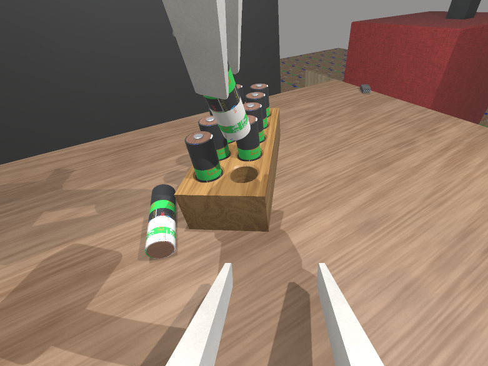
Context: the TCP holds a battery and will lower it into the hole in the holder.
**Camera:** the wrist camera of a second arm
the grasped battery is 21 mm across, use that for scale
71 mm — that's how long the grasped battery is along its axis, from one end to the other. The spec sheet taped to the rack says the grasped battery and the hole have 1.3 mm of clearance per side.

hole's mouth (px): x=243, y=173
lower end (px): x=236, y=130
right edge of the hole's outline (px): x=257, y=170
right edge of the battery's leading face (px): x=250, y=126
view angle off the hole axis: 54 deg
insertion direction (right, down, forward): [0.05, 0.77, 0.63]
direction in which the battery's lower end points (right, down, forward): [0.17, 0.53, 0.83]
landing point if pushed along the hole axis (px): x=243, y=172
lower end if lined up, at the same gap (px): x=236, y=131
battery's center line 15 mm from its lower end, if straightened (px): x=233, y=110

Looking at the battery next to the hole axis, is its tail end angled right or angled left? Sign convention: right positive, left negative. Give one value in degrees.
-10

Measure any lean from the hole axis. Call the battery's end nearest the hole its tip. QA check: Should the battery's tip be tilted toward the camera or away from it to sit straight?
The tip should be tilted 16° toward the camera.

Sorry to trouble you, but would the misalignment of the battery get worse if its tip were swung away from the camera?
Yes
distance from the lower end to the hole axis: 1.1 mm
